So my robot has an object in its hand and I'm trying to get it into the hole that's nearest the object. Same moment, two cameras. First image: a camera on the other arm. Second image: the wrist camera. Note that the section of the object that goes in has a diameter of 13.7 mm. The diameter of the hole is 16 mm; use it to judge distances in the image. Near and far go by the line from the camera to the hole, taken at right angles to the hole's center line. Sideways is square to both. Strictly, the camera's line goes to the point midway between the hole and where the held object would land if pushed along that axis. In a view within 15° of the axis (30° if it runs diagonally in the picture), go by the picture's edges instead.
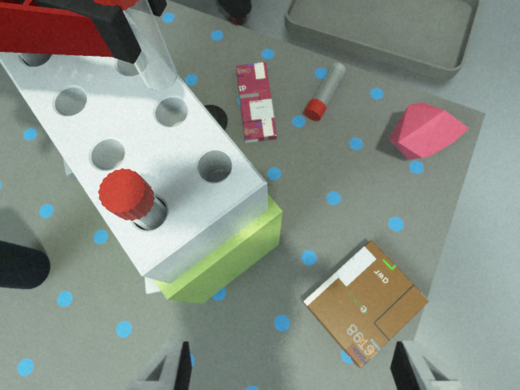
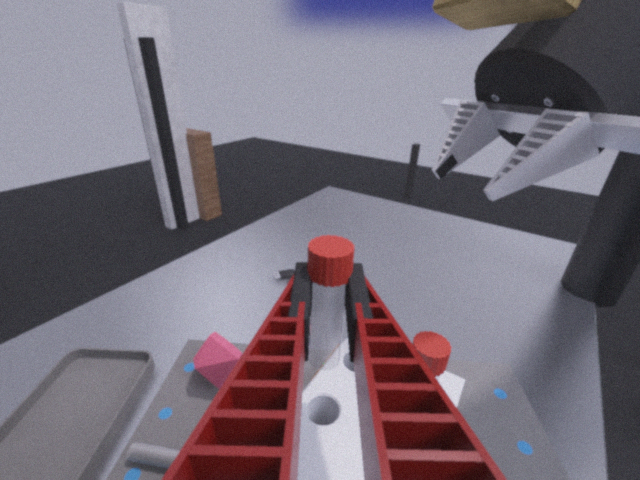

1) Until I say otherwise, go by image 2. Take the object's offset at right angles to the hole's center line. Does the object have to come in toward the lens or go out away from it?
in
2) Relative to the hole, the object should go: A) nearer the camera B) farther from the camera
A
